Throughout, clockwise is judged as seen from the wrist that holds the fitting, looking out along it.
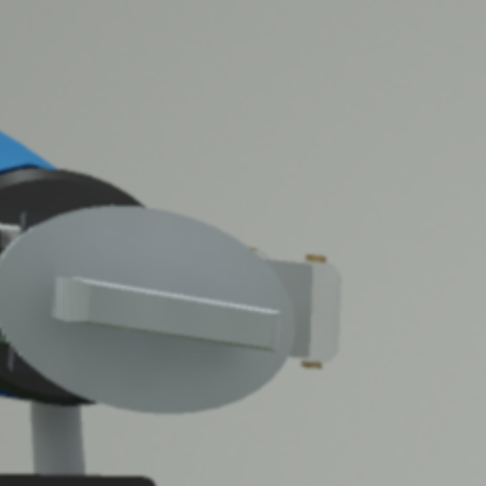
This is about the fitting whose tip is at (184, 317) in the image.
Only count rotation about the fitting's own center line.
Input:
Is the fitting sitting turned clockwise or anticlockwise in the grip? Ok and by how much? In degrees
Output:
Anticlockwise, 4 deg
